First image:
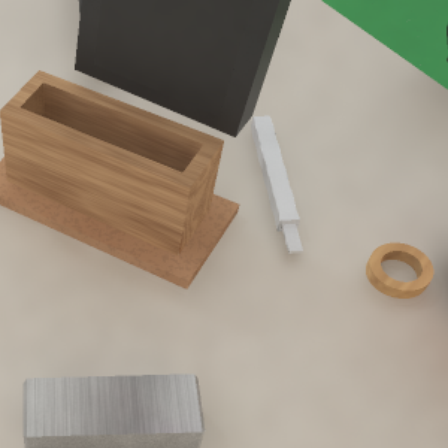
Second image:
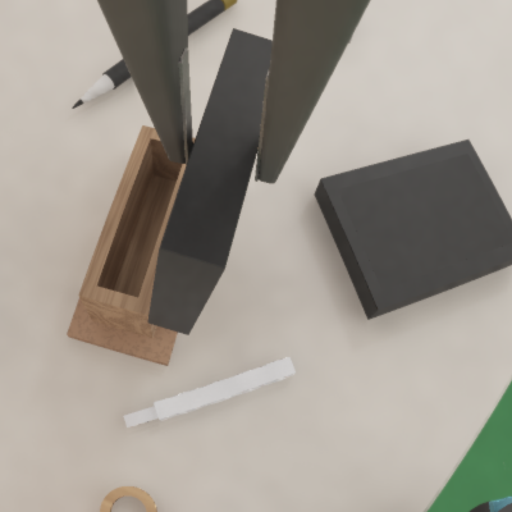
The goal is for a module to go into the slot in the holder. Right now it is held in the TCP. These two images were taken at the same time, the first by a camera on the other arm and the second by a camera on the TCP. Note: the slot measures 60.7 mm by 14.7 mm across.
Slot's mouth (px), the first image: (109, 125)
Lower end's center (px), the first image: (161, 93)
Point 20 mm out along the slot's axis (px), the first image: (111, 73)
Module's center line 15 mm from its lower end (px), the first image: (170, 51)
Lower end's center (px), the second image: (192, 246)
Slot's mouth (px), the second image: (144, 212)
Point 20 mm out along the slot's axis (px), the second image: (140, 185)
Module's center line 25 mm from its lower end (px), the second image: (201, 220)
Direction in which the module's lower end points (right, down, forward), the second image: [-0.16, 0.34, 0.93]
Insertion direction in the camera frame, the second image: [-0.07, 0.41, 0.91]
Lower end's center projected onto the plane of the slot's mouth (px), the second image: (192, 248)
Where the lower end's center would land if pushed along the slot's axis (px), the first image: (161, 98)
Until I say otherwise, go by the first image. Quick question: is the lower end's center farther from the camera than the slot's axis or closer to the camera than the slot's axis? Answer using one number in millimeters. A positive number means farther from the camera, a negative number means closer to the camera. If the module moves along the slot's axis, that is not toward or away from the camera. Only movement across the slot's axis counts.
14.5
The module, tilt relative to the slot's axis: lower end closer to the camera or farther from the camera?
Closer
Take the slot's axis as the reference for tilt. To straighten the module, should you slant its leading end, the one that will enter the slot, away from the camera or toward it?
away
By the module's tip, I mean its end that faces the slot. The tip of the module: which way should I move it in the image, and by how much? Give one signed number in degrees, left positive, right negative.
-5°
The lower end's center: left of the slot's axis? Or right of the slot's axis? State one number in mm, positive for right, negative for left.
16.3
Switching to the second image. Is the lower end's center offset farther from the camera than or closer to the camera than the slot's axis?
Closer
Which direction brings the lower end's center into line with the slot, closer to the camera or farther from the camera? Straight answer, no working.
Farther
